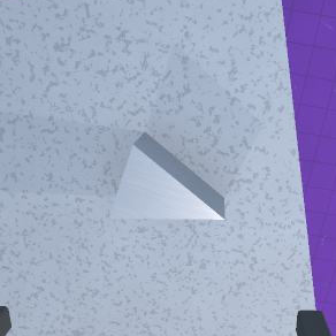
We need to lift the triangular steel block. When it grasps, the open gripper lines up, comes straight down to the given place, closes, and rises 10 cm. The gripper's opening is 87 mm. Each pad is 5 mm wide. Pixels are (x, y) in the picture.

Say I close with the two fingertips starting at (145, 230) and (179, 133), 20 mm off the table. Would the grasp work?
Yes
